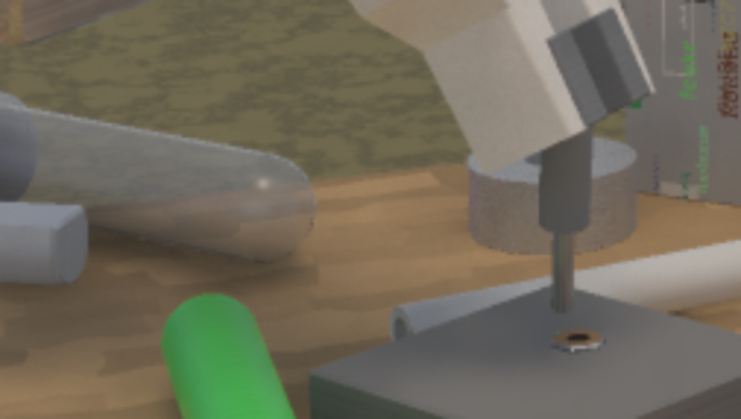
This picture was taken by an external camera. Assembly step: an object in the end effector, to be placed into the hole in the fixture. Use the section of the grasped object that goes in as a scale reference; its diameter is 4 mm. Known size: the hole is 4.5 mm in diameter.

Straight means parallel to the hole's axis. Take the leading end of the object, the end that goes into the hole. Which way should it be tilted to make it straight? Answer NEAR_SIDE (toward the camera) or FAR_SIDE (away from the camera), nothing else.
NEAR_SIDE

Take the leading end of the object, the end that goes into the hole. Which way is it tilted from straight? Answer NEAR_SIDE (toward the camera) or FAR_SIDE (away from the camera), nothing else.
FAR_SIDE

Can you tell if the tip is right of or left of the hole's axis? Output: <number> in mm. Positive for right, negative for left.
-3

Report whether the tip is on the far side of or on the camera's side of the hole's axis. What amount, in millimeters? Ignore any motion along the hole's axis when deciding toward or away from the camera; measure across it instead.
0 mm

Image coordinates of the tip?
(562, 309)

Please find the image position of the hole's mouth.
(578, 338)

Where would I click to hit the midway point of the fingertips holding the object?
(570, 133)

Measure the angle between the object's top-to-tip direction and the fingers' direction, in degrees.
35 deg

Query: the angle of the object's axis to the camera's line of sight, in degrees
60 deg

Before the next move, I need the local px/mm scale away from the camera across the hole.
1.8

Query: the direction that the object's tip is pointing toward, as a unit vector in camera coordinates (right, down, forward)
[0.06, 0.79, 0.61]

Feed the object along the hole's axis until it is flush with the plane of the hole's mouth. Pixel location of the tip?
(562, 337)

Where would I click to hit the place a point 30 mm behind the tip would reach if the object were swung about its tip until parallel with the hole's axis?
(560, 149)
